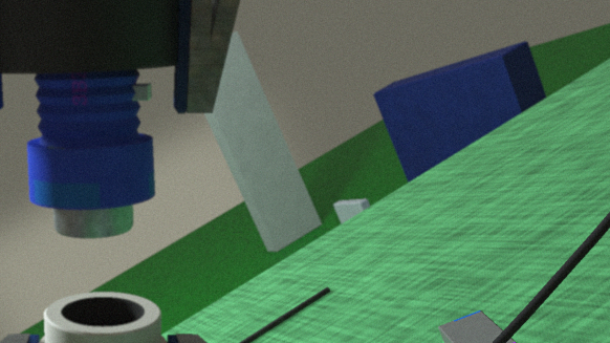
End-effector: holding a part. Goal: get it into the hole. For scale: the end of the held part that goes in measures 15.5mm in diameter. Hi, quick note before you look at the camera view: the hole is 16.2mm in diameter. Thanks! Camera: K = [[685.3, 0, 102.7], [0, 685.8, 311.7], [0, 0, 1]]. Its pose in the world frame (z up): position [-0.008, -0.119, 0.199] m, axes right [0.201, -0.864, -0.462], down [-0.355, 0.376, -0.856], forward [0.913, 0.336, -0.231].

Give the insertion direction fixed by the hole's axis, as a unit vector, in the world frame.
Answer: [0.00, 0.47, -0.88]

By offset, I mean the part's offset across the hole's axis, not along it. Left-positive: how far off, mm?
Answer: 2 mm

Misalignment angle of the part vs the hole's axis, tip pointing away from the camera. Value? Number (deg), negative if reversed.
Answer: 0

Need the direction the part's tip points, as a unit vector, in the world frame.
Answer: [0.01, 0.44, -0.90]

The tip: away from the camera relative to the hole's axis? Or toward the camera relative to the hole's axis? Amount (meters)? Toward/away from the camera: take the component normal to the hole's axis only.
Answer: 0.000 m

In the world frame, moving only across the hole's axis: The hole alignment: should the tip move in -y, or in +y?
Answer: -y
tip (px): (94,228)
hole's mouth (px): (102,310)
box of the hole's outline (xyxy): [63, 297, 142, 326]
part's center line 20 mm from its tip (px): (89,122)
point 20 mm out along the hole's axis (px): (102,214)
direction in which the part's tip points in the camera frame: [0.04, 0.93, 0.37]
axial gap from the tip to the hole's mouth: 0.017 m
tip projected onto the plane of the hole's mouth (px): (94,311)
